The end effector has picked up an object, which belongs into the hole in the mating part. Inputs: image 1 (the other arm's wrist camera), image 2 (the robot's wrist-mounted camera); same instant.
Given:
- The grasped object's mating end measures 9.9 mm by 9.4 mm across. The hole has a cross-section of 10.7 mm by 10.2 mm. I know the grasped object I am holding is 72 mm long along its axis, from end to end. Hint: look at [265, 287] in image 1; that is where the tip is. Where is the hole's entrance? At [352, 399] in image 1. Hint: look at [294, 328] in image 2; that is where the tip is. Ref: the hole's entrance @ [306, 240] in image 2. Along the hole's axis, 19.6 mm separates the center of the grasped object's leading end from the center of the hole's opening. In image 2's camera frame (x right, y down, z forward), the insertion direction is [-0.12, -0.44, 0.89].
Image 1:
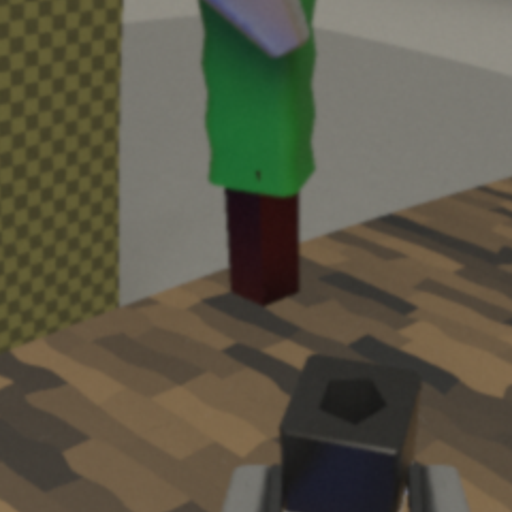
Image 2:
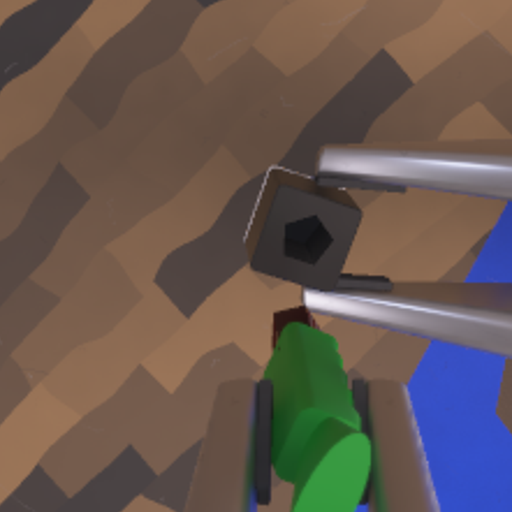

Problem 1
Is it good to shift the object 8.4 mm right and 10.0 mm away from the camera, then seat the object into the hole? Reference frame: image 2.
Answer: Not yet. That move goes the wrong way. Swing the object's back end 2° right, pivoting on its tip. Twist it 4° counterclockwise, as seen from its back end. Move the object 8.4 mm right and 10.0 mm toward the camera. Then slide it straight in.

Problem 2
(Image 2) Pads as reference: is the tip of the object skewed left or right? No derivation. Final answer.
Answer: left
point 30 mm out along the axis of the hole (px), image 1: [355, 240]
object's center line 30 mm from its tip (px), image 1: [260, 95]
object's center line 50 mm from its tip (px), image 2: [313, 434]
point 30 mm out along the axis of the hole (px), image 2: [325, 281]
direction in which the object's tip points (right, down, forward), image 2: [-0.07, -0.43, 0.90]
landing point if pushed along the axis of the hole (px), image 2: [284, 297]
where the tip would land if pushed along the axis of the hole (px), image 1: [271, 385]

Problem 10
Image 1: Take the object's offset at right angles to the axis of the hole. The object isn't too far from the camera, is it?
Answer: Yes, it is.

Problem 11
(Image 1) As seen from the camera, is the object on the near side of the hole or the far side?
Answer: far

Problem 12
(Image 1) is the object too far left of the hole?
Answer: yes

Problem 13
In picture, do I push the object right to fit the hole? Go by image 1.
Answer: Yes
